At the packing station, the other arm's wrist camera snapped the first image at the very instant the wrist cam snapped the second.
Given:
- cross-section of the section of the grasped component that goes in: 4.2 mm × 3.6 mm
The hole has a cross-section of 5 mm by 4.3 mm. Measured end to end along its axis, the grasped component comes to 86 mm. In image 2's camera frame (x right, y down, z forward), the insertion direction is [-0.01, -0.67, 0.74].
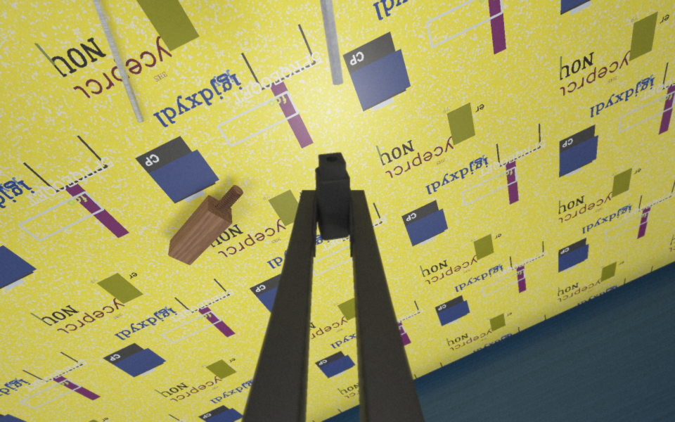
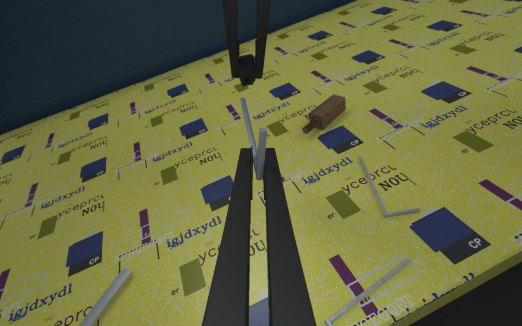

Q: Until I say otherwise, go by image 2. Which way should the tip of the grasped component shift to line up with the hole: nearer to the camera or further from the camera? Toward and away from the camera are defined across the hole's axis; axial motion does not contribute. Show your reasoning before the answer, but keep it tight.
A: Image 2: tip at x=242, y=99, hole at x=246, y=79
Image 1: tip at x=338, y=83, hole at x=332, y=159
Let g be the gap along the axis, d the offset away from image 2's camera, and s the offset to the right in image 2
s ≈ -2.5 mm
In image 2 it looks 14.4 mm out along the axis: 0.44 g + 0.9 d + 0.01 s = 14.4
In image 1 it looks 26.0 mm out along the axis: 0.88 g + 0.48 d + 0.03 s = 26.0
Solving: g = 28.5 mm, d = 2.1 mm
So: Nearer

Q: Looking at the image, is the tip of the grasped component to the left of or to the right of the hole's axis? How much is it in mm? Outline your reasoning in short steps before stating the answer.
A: Tip at x=242, y=99, hole at x=246, y=79
Gap along the axis ≈ 28.8 mm
Pushed straight in, it lands at x=243, y=81
Its miss has a component of 3.0 px to the left
Scale that way ≈ 1.22 px/mm
Offset = 3.0 / 1.22 = 2.5 mm
So: Left, 2.5 mm

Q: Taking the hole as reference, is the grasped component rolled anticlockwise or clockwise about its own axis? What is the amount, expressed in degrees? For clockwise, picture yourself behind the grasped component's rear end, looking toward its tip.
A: Unclear from this view: probably between 49° clockwise and 4° clockwise. A closer look or another angle would help.

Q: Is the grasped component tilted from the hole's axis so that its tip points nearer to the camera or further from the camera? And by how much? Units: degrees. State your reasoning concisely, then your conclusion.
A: If it were straight, the grasped component would be seen about 30° from end-on
It's seen about 29° from end-on
Its rear end leans 30 - 29 = 1° nearer to the camera, so its tip points further from the camera
So: Further, 1°

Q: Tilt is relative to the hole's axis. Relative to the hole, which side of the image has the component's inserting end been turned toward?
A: Left
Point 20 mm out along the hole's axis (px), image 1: x=331, y=109
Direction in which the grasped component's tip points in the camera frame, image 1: [0.15, 0.78, 0.60]
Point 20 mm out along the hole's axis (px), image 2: x=246, y=91
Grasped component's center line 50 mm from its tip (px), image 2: x=251, y=138
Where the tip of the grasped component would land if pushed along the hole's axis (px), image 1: x=338, y=157

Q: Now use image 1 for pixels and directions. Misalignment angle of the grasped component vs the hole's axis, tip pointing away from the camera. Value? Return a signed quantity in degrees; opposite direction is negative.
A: +1

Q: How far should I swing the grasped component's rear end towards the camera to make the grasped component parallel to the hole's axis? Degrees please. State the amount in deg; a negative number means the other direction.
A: -1
